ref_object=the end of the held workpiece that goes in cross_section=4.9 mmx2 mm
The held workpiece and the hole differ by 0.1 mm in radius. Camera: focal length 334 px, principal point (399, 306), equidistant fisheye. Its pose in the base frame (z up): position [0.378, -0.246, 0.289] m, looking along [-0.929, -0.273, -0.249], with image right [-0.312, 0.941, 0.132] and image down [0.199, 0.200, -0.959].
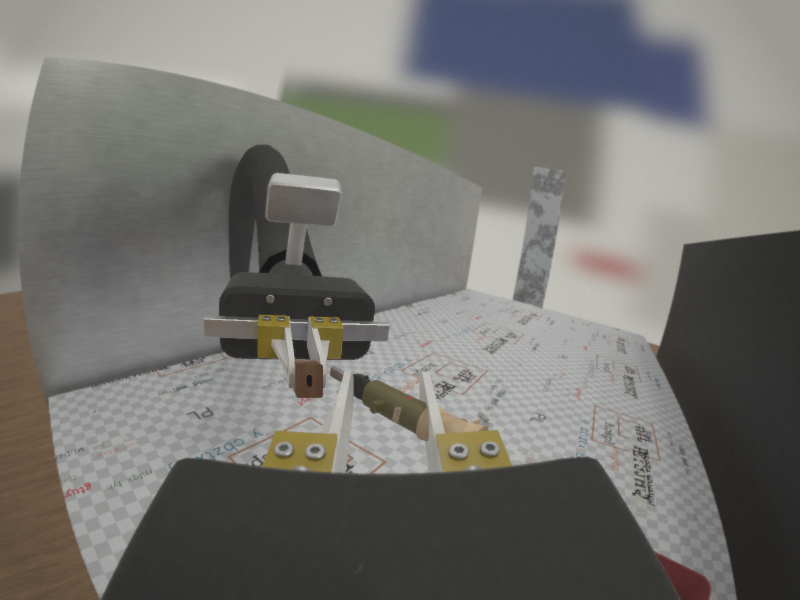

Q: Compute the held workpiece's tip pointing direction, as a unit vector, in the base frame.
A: [-0.42, -0.91, -0.07]

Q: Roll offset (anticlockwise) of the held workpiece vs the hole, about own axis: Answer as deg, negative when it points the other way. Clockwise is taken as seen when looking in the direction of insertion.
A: -1.0

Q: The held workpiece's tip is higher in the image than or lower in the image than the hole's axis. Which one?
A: Higher

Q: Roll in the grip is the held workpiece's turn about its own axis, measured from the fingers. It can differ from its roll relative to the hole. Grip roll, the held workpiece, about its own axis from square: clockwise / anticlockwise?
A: Clockwise

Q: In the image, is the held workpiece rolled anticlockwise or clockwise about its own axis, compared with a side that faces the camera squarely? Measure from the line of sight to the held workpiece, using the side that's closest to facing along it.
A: Anticlockwise

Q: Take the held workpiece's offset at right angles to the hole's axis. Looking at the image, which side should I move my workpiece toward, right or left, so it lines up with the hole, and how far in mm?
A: Left, 9 mm

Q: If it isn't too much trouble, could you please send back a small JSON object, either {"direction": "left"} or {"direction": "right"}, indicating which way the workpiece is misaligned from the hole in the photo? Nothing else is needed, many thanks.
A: {"direction": "right"}

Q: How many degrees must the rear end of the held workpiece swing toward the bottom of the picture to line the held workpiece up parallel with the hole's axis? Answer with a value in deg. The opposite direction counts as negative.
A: -14.1

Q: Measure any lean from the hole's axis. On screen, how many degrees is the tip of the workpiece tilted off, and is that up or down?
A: 14.1°, up

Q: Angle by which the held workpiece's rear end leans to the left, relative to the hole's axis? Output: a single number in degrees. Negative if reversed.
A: -26.3

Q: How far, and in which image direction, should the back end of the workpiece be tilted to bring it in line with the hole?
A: 26.3° to the left
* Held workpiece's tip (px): (332, 370)
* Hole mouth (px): (309, 381)
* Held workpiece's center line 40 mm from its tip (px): (405, 410)
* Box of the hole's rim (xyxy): [306, 375, 312, 387]
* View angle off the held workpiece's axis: 42.9°
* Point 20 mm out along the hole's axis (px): (316, 389)
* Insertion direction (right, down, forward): [-0.37, 0.07, 0.93]
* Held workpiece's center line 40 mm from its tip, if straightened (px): (356, 387)
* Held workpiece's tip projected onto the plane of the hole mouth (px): (331, 370)
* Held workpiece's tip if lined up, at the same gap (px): (310, 382)
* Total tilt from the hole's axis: 30.4°
